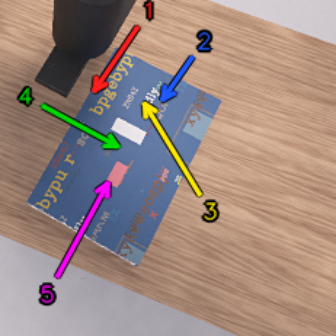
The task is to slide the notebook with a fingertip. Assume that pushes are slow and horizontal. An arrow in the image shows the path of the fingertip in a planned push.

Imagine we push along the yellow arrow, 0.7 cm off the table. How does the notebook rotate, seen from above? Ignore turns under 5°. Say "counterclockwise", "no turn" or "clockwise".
counterclockwise
